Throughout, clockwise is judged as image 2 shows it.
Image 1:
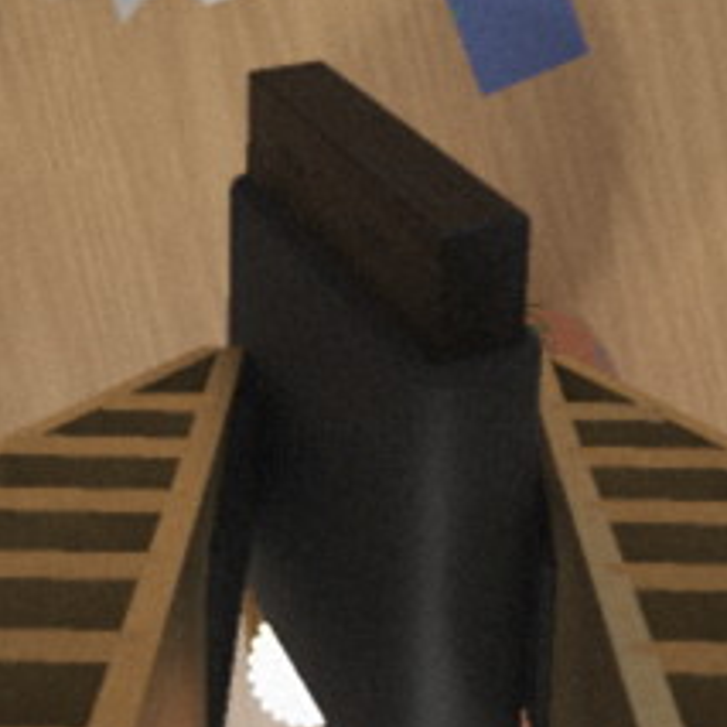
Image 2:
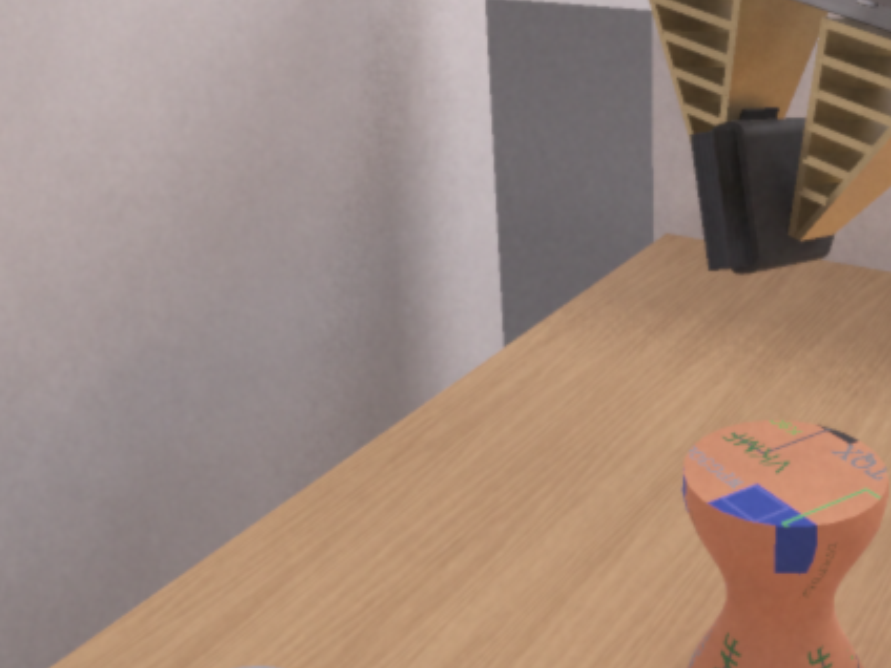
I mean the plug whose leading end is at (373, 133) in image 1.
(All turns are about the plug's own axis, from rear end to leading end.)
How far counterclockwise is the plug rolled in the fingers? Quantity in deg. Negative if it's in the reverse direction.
28
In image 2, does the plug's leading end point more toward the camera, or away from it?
Toward
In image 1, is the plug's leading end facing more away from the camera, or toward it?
Toward
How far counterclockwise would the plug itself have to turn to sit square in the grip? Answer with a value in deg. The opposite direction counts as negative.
-28
